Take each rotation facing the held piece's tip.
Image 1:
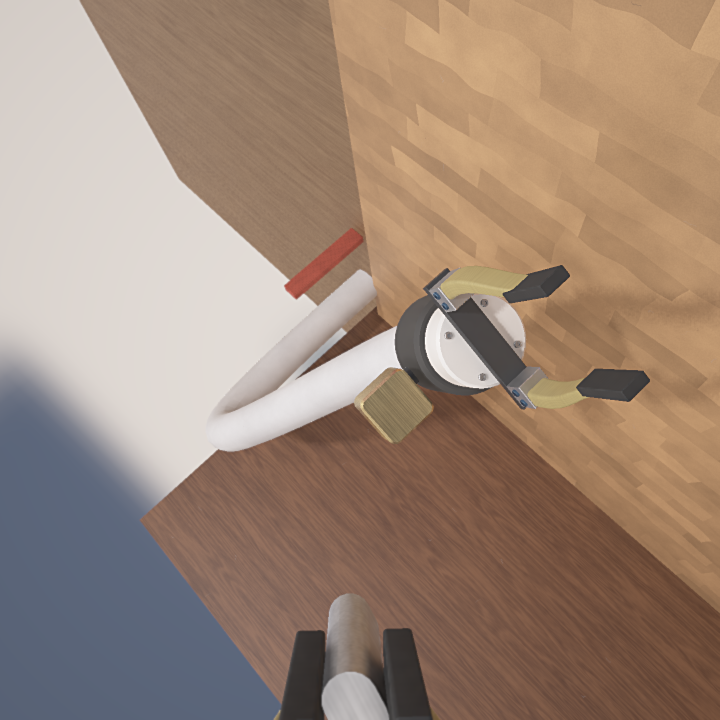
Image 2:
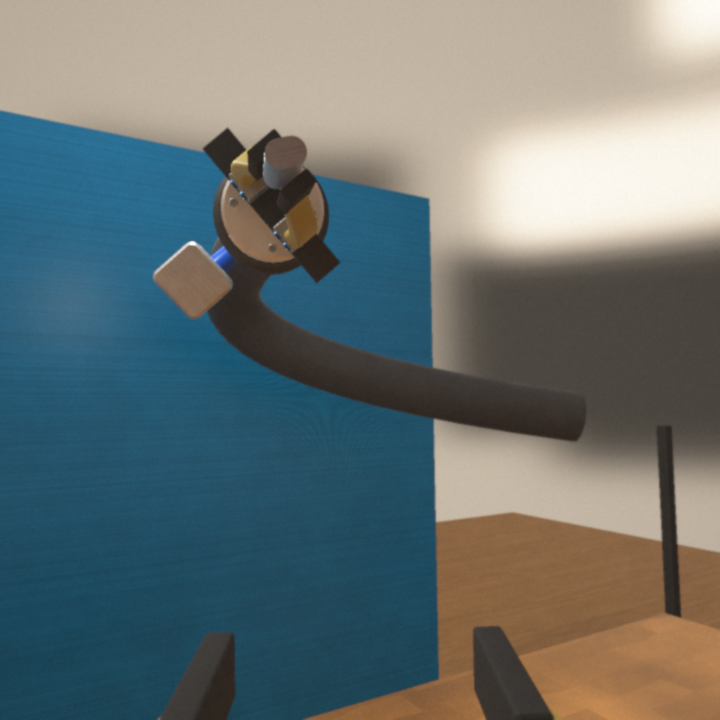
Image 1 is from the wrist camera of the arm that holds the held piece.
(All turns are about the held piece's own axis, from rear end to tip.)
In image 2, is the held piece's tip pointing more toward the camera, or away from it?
toward
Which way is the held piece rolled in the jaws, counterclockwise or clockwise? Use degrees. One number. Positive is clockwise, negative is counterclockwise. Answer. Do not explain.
27.1
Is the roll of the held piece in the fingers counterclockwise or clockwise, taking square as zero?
clockwise
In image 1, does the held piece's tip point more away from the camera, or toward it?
away
